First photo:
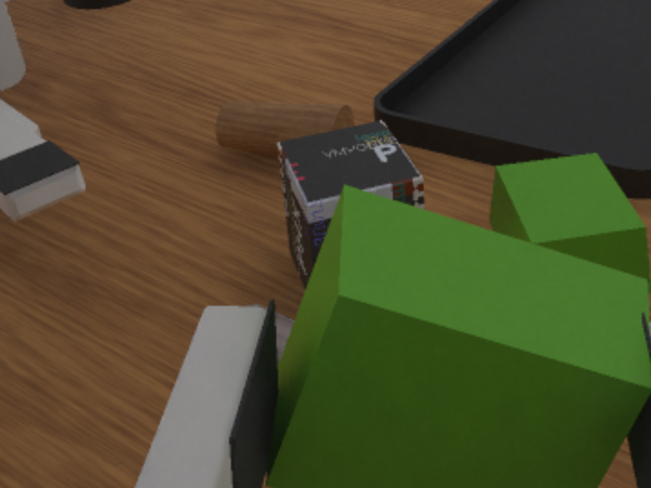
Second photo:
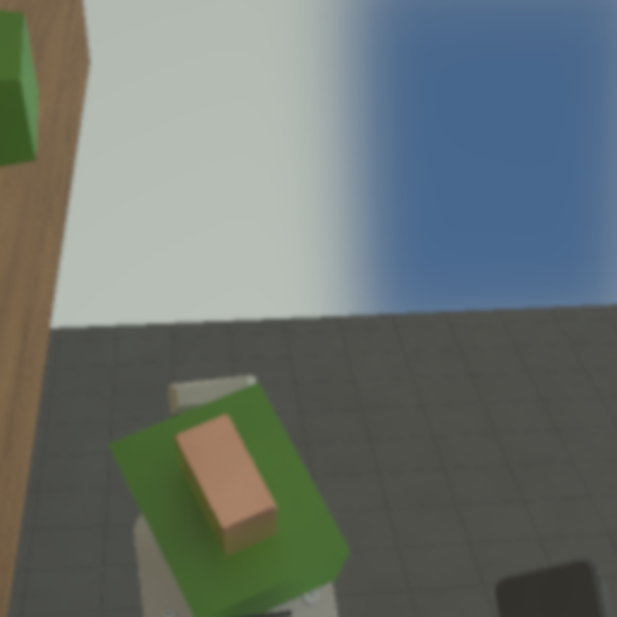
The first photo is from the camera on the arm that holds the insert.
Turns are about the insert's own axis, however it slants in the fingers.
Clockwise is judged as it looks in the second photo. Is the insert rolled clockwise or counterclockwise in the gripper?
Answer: Counterclockwise

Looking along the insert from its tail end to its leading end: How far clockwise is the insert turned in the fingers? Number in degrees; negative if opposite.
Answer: 18

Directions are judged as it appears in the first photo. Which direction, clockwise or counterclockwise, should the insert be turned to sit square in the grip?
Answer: Counterclockwise
